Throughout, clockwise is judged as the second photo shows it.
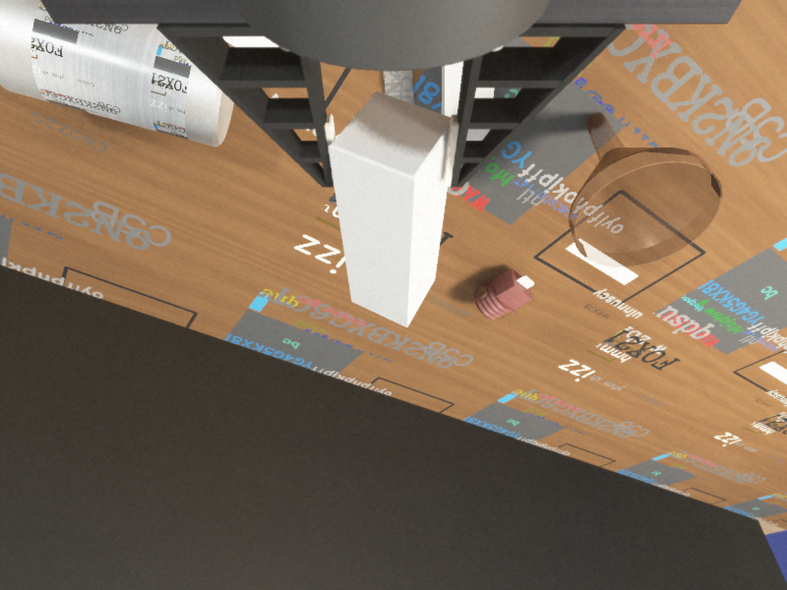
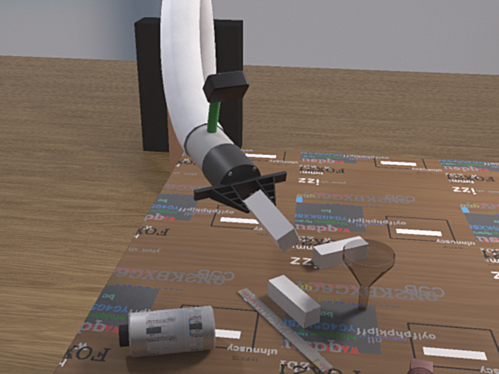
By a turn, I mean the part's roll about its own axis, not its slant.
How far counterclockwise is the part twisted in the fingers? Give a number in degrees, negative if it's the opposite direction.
+28

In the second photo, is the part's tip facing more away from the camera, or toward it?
toward
